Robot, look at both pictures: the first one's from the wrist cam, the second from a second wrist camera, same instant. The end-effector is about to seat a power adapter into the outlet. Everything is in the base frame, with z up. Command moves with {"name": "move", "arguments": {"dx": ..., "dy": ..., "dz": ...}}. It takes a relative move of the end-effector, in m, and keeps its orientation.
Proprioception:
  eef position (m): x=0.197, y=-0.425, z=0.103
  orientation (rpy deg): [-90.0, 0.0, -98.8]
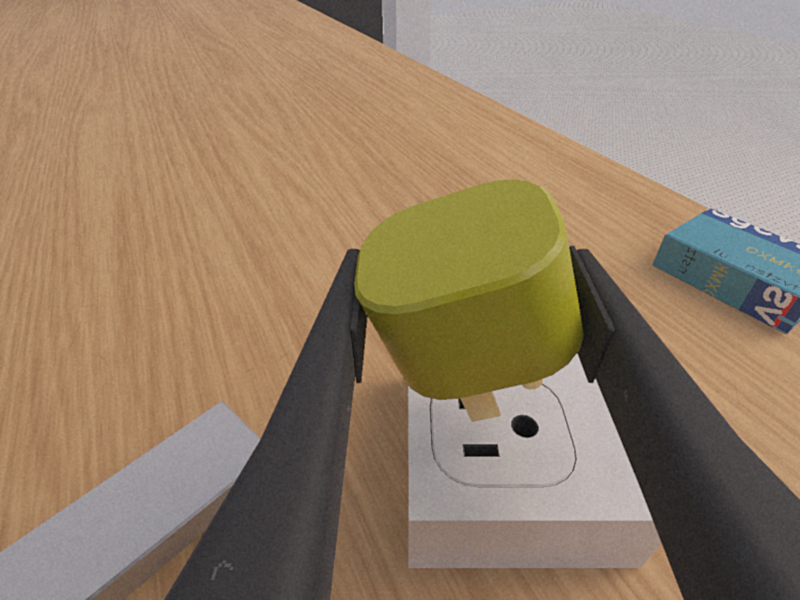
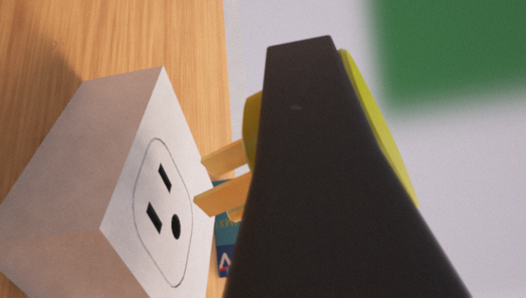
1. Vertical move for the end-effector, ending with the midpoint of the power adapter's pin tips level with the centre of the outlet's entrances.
{"name": "move", "arguments": {"dx": 0.000, "dy": 0.000, "dz": -0.012}}
